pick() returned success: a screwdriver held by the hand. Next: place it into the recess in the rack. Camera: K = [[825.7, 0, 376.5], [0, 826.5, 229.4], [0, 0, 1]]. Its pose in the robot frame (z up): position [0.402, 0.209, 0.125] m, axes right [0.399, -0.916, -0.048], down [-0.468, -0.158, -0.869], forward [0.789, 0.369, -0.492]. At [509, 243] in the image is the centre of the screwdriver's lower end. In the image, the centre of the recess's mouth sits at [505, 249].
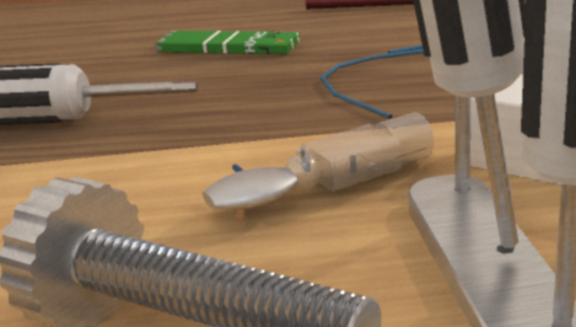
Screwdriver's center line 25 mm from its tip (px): [496, 163]
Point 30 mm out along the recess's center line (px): [508, 148]
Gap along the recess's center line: 3.7 mm
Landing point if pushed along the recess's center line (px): [509, 255]
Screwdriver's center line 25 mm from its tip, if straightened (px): [512, 159]

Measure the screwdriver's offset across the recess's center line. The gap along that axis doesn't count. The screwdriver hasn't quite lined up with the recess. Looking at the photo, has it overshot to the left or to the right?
It has overshot to the right.

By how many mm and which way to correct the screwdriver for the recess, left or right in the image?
1.2 mm left

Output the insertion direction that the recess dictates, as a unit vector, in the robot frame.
[0.00, 0.00, -1.00]

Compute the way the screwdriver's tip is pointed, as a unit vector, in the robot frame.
[0.12, -0.14, -0.98]

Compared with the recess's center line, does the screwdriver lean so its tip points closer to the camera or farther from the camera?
Farther

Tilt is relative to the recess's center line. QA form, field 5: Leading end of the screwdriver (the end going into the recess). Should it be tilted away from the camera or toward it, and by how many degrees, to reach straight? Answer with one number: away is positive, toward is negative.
-5°

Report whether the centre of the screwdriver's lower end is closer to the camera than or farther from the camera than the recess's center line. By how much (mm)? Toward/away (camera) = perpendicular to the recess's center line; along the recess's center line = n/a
3.4 mm closer

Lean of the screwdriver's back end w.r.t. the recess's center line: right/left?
Left

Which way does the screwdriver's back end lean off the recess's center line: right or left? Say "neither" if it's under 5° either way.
Left

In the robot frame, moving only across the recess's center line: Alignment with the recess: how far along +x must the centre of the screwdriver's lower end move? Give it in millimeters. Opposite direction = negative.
3.0

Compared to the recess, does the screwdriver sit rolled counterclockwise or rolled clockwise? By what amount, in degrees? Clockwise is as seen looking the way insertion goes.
Can't tell exactly from this view: probably between 36° clockwise and 4° clockwise. I'd look again from closer, or from another side.
